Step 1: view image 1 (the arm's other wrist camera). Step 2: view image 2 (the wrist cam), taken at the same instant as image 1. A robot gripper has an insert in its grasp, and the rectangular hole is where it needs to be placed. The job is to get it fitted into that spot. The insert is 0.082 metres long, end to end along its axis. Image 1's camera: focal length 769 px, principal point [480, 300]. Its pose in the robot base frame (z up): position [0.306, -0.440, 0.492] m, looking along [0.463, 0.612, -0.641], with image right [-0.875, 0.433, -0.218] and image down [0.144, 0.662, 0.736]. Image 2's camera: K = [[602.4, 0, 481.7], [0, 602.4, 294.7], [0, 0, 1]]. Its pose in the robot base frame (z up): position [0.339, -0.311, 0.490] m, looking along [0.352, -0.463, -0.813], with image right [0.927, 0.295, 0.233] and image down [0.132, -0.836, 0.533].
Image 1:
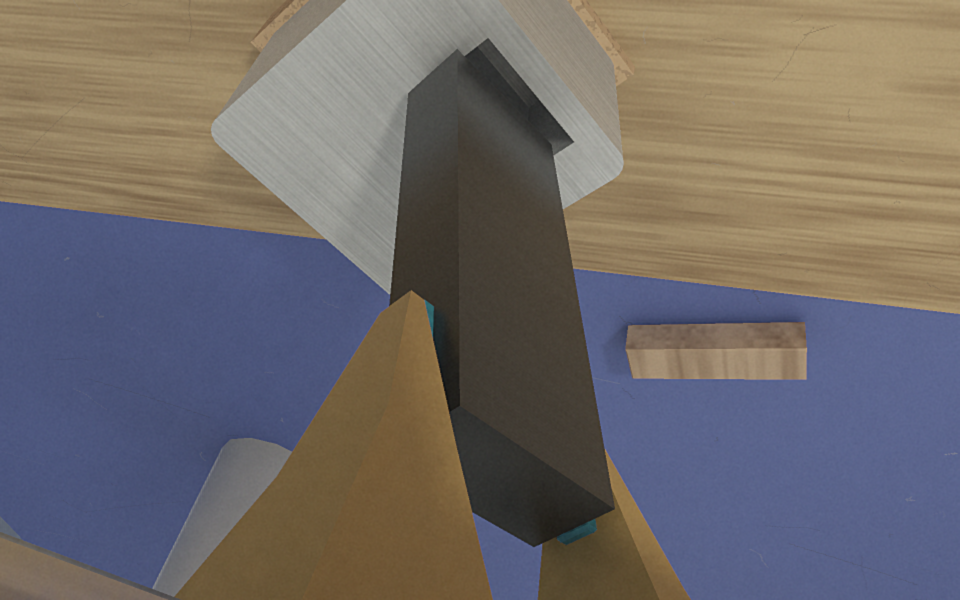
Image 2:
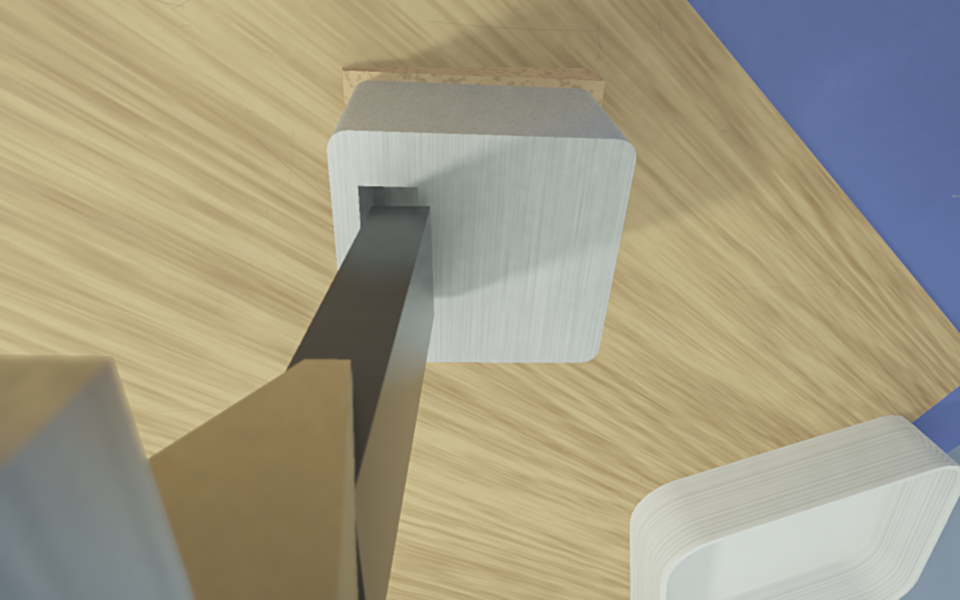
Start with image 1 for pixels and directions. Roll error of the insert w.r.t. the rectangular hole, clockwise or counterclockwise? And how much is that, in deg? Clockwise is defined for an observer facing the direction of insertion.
2° counterclockwise
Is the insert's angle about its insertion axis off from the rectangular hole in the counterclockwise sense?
Yes.
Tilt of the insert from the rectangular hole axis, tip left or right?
left
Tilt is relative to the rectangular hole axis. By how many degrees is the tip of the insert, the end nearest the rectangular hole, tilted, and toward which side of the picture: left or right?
6° to the left
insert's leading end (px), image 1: [481, 119]
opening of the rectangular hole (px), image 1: [507, 110]
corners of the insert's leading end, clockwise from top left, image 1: [408, 92], [457, 48], [551, 144], [503, 180]
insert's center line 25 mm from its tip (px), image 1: [485, 194]
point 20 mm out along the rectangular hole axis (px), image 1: [500, 166]
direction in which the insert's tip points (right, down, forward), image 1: [-0.02, -0.68, 0.73]
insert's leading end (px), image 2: [404, 263]
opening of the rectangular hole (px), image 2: [389, 242]
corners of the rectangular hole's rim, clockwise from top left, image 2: [357, 185], [417, 187], [418, 293], [364, 292]
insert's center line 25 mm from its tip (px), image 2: [387, 318]
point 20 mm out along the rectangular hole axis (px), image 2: [382, 289]
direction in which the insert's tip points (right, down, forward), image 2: [0.01, -0.47, 0.88]
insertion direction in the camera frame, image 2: [-0.06, -0.54, 0.84]
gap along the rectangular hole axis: 4 mm
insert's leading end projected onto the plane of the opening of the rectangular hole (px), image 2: [405, 254]
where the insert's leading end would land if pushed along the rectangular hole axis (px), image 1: [483, 109]
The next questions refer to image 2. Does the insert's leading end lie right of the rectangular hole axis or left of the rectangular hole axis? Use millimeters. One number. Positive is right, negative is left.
4
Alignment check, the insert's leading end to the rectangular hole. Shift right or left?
left
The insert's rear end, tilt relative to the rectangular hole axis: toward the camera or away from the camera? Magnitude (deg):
4° toward
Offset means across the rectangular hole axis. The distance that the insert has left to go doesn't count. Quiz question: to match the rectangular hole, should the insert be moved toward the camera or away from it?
Toward it
